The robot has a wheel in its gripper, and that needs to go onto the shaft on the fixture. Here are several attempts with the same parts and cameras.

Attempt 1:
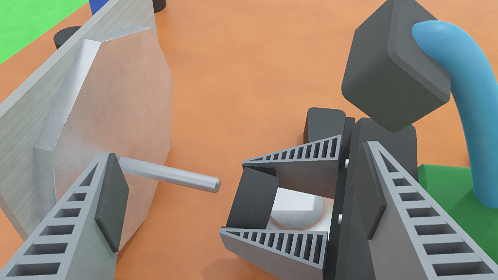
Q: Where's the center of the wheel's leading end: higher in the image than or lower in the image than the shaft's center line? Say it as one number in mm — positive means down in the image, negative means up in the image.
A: 7
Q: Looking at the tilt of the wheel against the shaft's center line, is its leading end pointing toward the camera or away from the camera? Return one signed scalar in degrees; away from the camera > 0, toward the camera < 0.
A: -8
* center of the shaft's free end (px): x=219, y=186

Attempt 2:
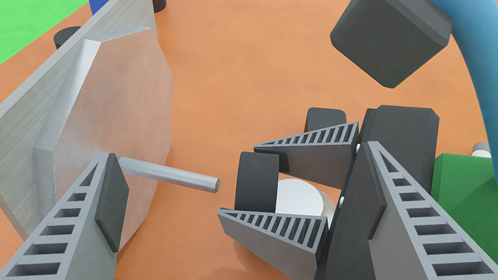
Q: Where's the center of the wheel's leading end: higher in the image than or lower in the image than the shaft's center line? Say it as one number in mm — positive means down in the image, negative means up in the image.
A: 0
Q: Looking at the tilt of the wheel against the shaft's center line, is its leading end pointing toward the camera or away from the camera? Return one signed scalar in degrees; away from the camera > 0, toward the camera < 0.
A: -6
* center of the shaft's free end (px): x=219, y=186

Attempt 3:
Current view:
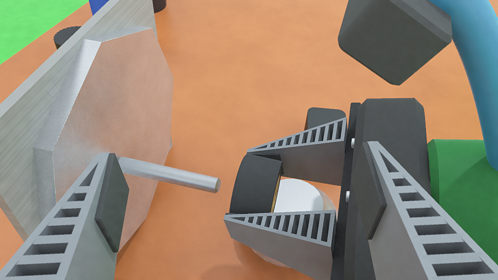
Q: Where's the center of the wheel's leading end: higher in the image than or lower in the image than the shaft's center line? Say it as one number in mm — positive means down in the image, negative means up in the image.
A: 0
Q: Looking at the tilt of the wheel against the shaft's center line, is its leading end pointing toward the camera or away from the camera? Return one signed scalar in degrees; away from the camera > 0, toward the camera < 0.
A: 0
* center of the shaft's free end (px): x=219, y=186

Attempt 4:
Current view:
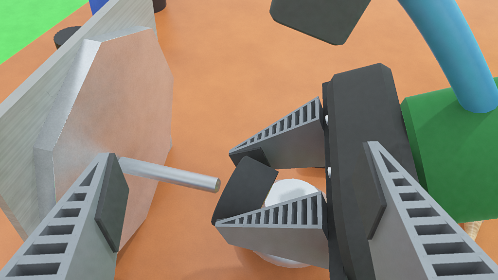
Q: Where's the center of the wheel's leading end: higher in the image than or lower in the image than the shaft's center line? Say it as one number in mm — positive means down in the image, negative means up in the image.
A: 1
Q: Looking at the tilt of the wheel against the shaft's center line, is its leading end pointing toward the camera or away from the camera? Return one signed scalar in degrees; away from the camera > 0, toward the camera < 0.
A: -3
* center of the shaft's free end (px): x=219, y=186

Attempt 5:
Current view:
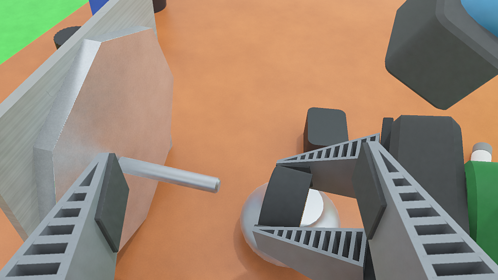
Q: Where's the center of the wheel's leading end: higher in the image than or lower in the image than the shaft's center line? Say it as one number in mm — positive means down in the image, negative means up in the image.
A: 3
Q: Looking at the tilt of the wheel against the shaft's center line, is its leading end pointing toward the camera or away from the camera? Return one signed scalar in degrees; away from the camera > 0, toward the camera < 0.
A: 2
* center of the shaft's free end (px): x=219, y=186
